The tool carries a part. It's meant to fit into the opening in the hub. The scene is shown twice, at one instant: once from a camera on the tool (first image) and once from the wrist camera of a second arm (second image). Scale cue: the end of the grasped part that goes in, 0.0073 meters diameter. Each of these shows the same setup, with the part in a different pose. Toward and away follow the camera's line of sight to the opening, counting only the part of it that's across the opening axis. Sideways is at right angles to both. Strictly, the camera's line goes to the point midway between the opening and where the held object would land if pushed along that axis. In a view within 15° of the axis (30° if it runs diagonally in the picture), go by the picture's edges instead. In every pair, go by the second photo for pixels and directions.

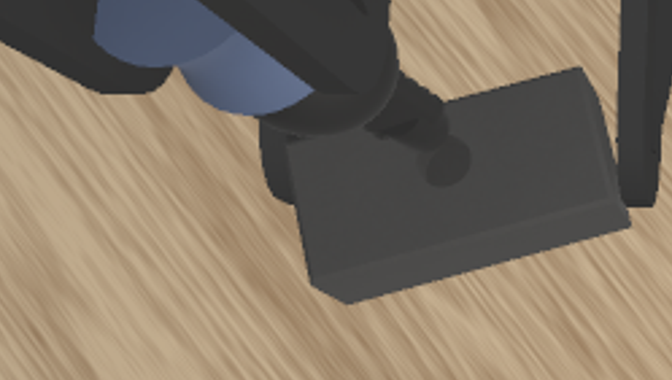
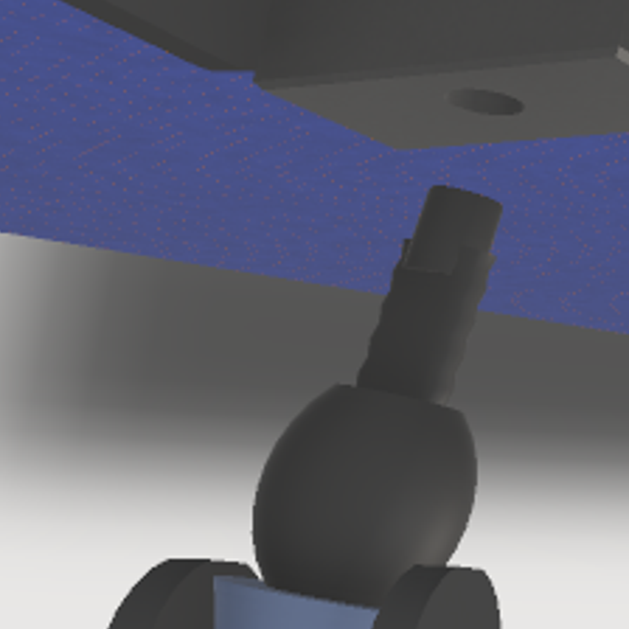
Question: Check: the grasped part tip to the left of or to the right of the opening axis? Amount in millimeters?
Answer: 0 mm
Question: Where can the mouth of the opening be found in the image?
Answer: (485, 102)

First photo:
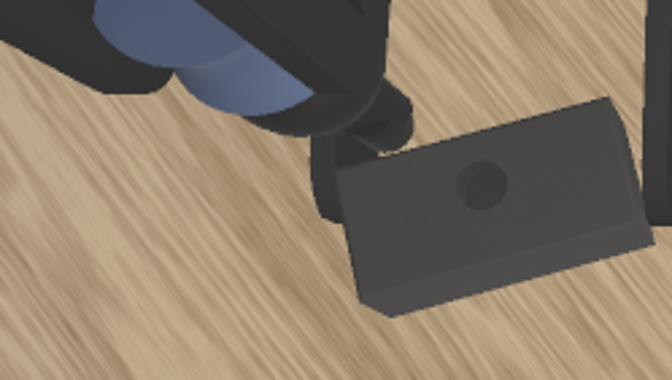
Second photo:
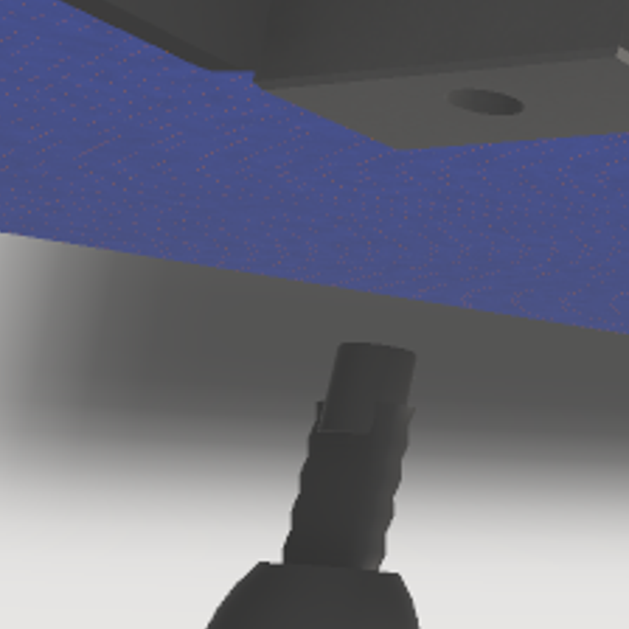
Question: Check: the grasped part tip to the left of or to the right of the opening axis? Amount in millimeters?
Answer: Left, 6 mm
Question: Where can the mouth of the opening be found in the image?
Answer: (485, 102)

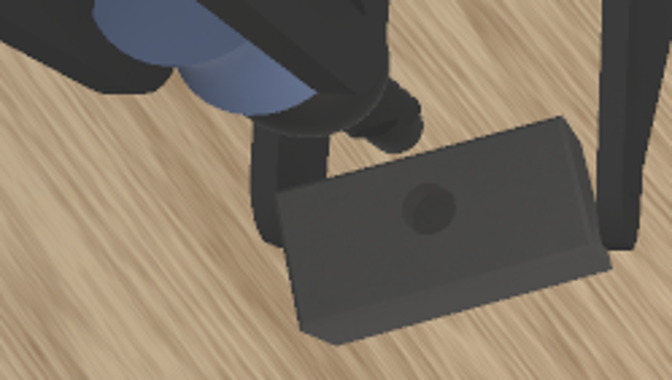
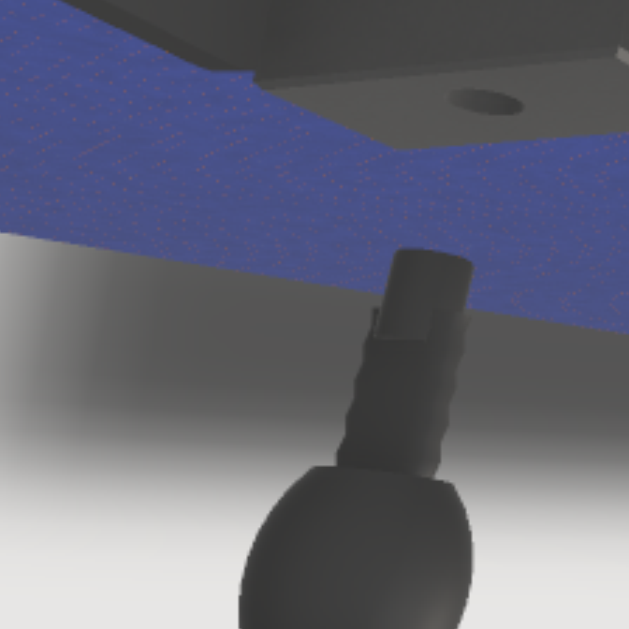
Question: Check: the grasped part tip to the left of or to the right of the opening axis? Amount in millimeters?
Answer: Left, 2 mm
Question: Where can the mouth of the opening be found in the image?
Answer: (485, 102)

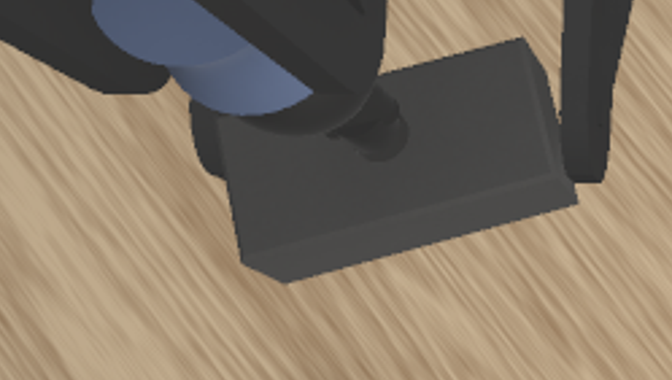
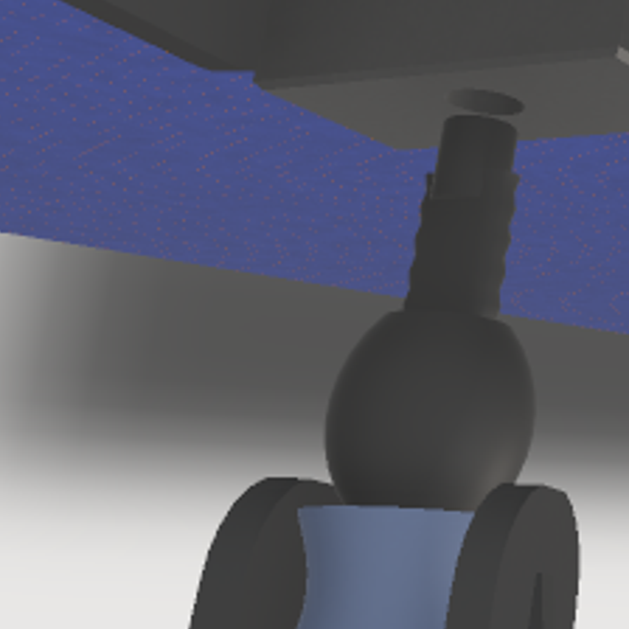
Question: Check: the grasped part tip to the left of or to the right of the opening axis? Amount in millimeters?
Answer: 0 mm
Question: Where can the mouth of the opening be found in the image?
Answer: (485, 102)

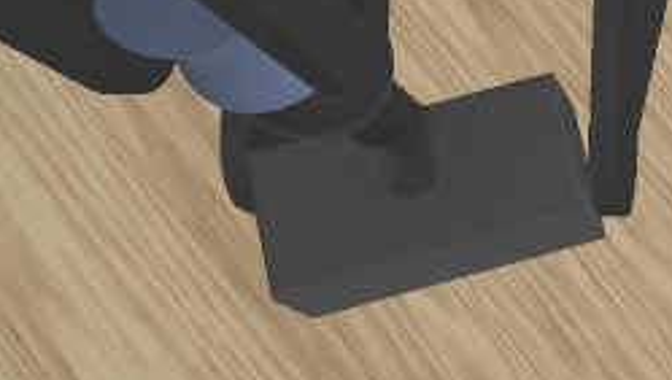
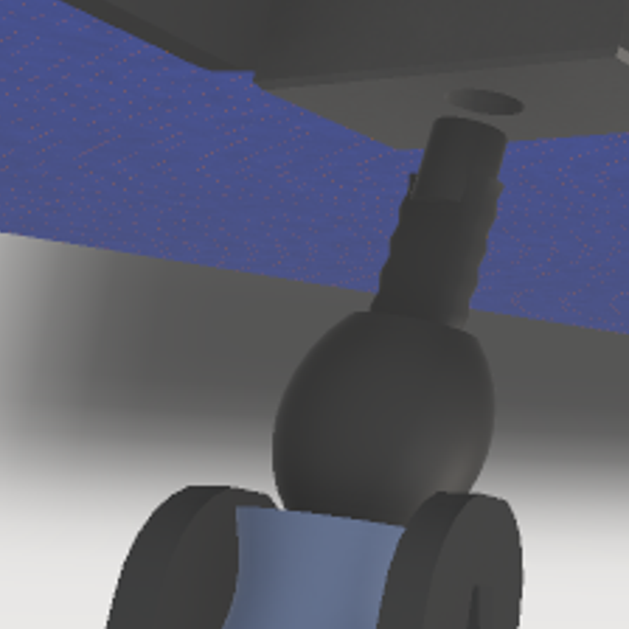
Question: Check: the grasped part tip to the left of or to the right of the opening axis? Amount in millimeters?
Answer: Left, 1 mm
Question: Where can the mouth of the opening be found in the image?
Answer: (485, 102)

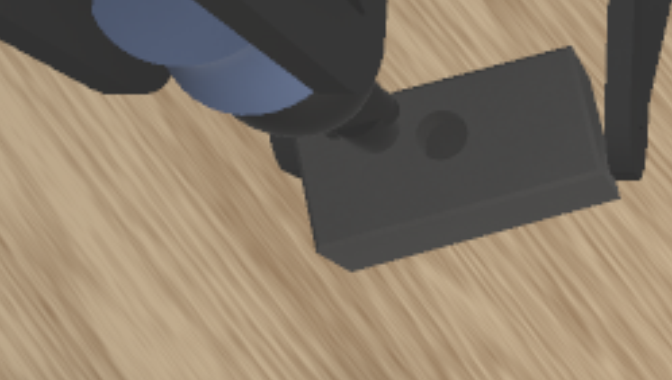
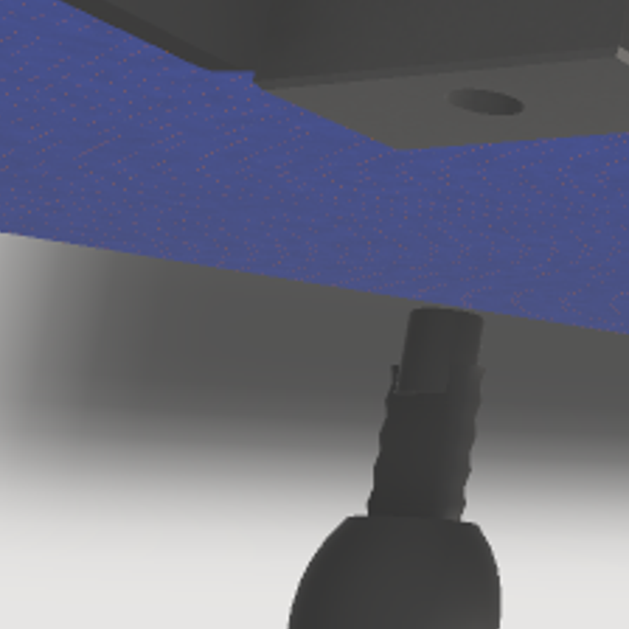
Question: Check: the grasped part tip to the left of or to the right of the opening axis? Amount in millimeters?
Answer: 0 mm
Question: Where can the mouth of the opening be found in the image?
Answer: (485, 102)
